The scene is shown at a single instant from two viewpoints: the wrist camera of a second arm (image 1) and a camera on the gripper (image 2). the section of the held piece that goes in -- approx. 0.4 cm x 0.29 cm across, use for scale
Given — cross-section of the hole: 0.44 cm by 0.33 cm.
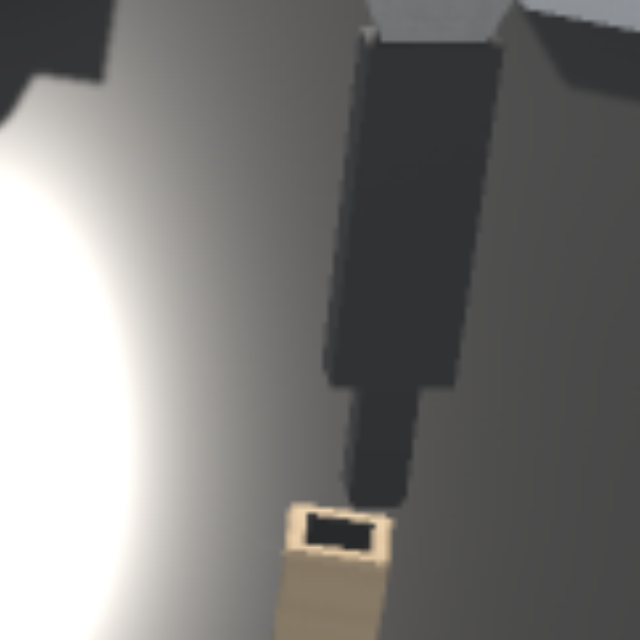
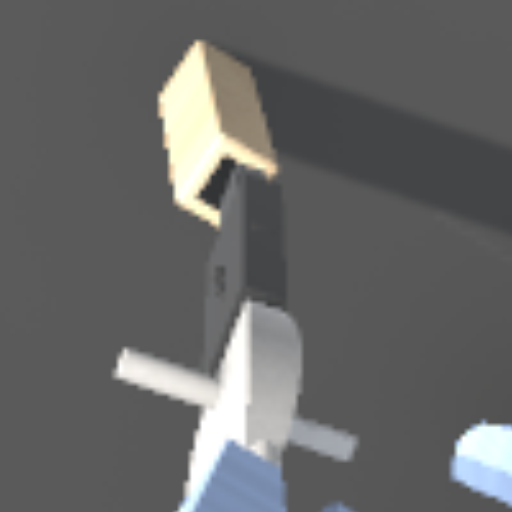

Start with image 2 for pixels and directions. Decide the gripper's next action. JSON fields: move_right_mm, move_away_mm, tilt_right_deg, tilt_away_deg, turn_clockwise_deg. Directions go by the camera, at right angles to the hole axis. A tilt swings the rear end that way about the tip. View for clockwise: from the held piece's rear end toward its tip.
{"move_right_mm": -1.5, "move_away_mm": 1.2, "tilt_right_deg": 4, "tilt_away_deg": 3, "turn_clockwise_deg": 13}
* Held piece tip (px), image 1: (372, 498)
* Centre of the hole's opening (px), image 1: (339, 533)
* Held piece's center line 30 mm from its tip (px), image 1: (421, 110)
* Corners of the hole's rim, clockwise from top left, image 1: (310, 515), (371, 523), (369, 551), (306, 542)
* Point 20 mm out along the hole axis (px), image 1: (374, 301)
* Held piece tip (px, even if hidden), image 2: (244, 184)
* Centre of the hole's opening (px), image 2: (227, 185)
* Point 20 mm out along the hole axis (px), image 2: (247, 275)
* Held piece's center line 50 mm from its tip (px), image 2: (244, 433)
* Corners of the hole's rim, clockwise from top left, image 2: (225, 156), (256, 174), (229, 215), (197, 197)
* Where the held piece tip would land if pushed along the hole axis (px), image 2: (241, 169)
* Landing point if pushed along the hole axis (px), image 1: (365, 538)
